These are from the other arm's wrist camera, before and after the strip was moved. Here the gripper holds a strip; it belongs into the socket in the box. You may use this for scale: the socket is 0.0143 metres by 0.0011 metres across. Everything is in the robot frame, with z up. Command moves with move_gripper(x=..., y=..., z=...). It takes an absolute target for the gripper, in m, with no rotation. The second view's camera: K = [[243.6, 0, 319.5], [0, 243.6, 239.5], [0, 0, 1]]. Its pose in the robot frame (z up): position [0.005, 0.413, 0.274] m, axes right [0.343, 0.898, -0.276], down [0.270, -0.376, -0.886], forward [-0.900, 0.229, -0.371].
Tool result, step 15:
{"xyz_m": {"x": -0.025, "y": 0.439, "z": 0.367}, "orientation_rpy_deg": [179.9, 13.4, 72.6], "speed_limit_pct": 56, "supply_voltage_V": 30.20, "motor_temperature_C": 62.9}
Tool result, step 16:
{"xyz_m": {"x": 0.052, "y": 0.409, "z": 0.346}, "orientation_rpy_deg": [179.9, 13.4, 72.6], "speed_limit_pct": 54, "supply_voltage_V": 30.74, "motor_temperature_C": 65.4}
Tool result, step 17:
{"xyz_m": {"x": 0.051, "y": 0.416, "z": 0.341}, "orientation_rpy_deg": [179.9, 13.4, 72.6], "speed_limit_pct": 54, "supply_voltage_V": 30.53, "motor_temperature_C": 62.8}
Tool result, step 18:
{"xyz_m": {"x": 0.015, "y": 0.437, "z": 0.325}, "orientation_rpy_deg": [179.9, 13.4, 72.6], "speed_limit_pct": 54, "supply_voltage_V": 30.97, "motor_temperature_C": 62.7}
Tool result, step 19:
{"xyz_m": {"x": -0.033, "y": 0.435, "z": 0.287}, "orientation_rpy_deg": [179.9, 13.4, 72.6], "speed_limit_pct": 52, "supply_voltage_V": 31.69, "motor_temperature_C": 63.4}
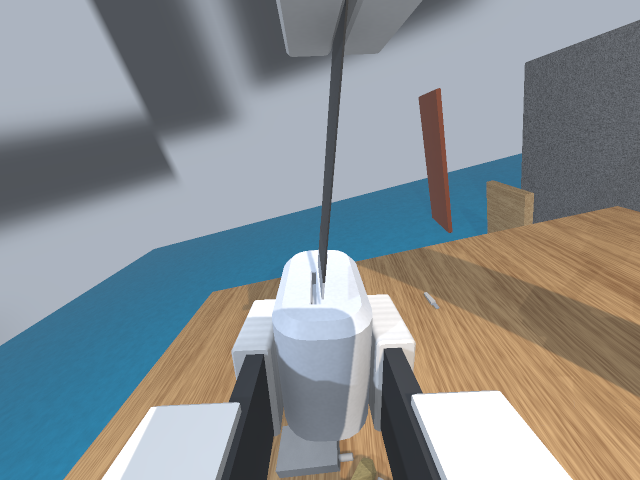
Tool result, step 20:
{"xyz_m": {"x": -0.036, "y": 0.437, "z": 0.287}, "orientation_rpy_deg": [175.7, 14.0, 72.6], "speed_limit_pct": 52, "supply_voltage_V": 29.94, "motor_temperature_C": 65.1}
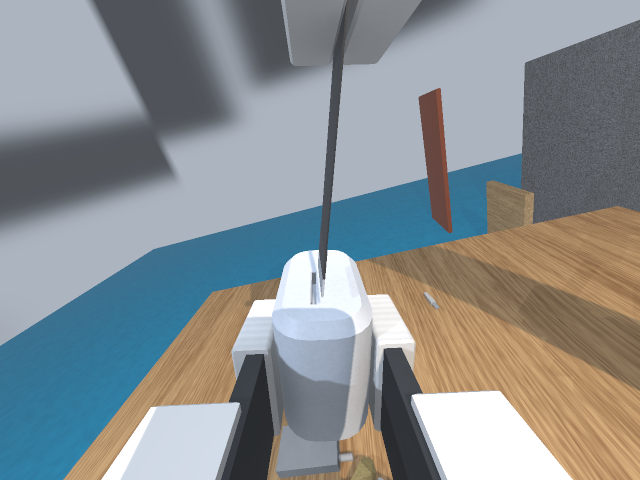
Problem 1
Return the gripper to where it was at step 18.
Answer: move_gripper(x=0.015, y=0.437, z=0.325)
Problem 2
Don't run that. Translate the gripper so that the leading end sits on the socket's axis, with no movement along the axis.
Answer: move_gripper(x=-0.040, y=0.437, z=0.287)
